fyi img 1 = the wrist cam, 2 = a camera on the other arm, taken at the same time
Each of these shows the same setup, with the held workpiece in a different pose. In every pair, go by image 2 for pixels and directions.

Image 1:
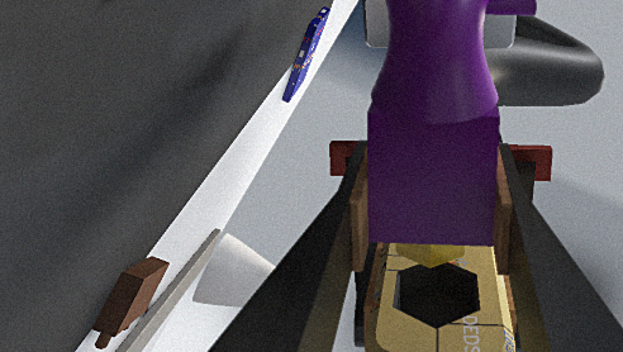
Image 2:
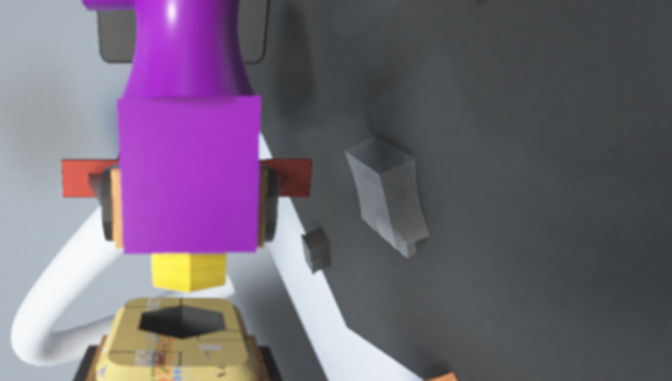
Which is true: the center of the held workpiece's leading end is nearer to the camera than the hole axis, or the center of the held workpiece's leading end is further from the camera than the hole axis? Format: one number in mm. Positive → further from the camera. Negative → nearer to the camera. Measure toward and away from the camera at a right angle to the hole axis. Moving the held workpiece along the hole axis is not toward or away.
-2.9
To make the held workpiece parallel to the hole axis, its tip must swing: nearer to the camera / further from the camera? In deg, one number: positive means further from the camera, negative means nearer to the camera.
-1
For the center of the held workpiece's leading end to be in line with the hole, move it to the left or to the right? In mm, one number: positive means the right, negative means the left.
-1.7
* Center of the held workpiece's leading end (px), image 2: (189,280)
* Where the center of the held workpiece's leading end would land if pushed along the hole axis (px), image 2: (189,325)

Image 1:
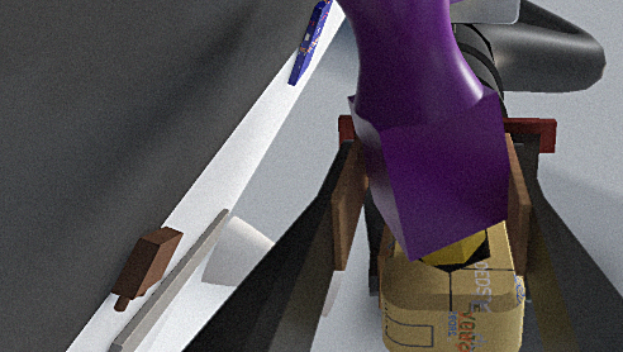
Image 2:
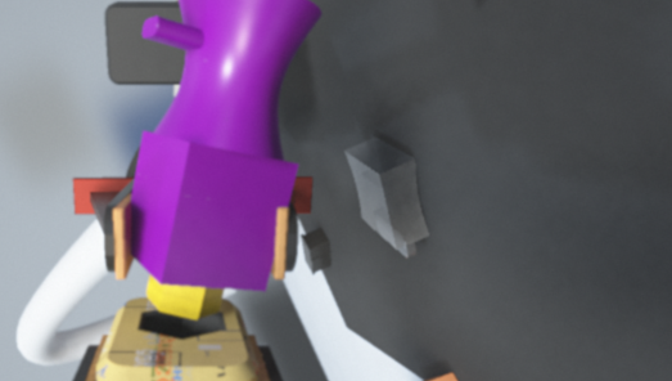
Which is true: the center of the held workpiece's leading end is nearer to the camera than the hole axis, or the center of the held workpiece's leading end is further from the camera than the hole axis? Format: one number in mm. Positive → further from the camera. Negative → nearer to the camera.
4.2
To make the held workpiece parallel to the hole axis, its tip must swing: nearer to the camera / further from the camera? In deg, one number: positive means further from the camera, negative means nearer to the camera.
-1
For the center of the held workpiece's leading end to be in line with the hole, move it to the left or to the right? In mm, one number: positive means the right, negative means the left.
0.0
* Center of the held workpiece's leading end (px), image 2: (181,305)
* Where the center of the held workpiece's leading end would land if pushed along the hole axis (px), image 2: (181,314)

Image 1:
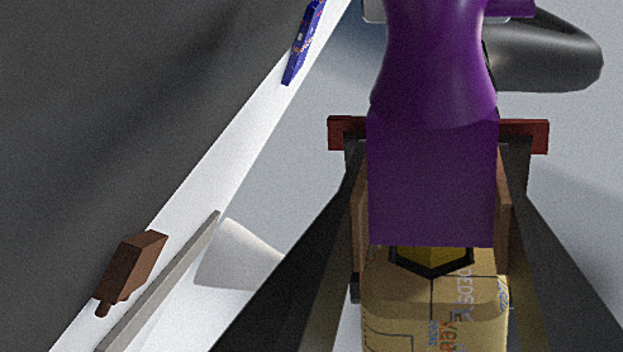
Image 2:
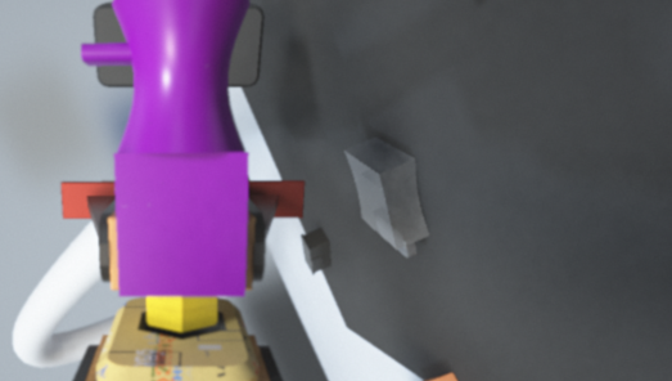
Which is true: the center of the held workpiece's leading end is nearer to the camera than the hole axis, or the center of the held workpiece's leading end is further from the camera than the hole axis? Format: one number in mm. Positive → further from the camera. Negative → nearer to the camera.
0.0
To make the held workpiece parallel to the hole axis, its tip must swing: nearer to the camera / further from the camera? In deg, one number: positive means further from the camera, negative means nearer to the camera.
0
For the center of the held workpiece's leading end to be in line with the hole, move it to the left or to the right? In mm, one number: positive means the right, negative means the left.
0.0
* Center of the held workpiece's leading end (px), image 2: (182,317)
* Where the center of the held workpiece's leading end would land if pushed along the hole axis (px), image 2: (182,320)
